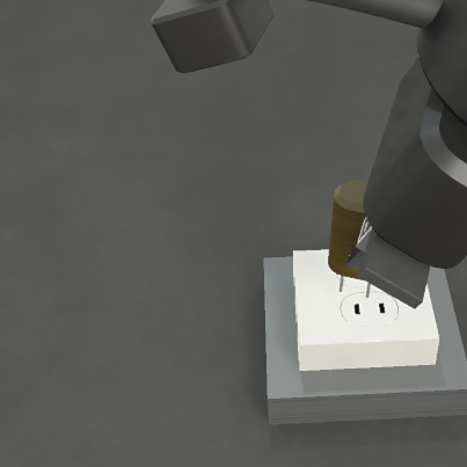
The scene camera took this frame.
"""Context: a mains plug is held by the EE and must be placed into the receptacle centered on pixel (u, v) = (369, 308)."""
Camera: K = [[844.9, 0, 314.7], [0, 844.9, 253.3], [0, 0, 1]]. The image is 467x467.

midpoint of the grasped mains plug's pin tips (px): (355,290)
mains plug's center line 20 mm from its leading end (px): (359,259)
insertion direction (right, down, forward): [0.00, 0.73, 0.69]
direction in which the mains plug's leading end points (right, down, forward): [-0.06, 0.73, 0.68]
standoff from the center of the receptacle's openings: 30 mm
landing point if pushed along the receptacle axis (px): (352,333)
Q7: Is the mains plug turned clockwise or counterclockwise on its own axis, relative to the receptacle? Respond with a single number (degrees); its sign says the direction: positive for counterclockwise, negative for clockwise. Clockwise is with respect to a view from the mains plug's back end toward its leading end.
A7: -18
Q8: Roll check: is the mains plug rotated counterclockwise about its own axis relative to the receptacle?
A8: no
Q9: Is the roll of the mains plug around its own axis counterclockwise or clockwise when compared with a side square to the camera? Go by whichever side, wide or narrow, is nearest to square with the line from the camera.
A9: clockwise
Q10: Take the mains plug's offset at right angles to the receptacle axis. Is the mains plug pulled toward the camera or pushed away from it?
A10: pulled
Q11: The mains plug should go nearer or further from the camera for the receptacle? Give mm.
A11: Further, 17 mm.
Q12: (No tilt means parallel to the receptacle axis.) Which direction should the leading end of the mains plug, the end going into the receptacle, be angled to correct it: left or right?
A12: right
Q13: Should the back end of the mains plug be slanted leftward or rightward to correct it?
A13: It should be slanted leftward.
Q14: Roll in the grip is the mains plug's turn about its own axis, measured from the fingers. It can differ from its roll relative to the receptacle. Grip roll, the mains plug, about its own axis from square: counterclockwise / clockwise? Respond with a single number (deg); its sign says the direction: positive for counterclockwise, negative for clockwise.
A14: 0
